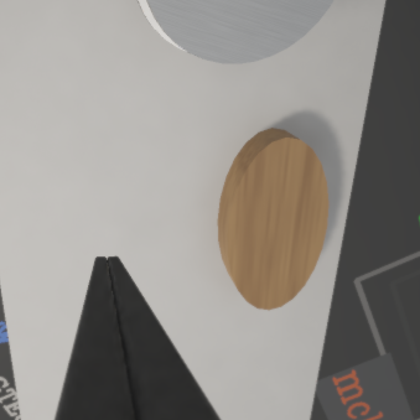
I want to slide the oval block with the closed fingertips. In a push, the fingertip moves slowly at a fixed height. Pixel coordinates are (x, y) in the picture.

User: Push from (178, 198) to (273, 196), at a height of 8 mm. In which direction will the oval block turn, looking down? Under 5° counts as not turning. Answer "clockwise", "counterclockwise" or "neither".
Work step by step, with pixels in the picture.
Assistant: In the picture, it goes mostly right.
The center of mass is at (270, 223).
The push's line passes above the center of mass.
Pushing right, above the center of mass, turns it clockwise.
Answer: clockwise
